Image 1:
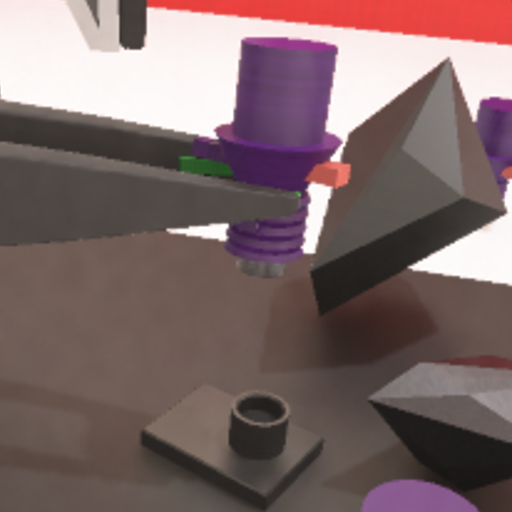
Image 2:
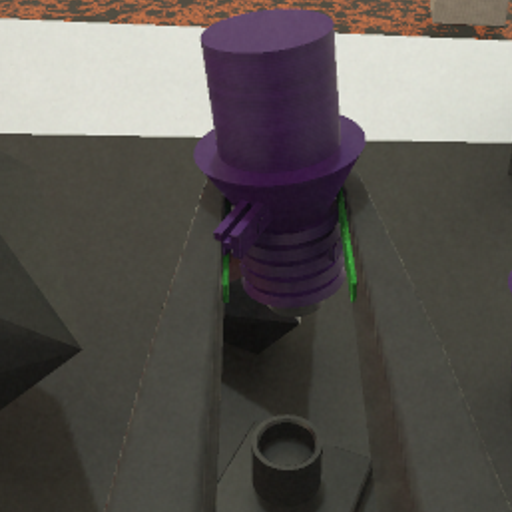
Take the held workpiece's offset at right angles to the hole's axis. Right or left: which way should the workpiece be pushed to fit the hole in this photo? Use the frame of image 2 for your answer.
It should be pushed to the left.
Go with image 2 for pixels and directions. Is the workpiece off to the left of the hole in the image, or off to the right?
It's off to the right.
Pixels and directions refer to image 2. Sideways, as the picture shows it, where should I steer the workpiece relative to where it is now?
Further left
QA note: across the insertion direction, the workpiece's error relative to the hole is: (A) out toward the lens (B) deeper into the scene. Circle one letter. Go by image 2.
A
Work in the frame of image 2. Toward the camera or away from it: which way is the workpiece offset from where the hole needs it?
Toward
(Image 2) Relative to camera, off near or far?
Near
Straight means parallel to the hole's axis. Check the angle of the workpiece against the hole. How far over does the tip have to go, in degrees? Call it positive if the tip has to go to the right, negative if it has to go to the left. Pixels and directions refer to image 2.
-6°
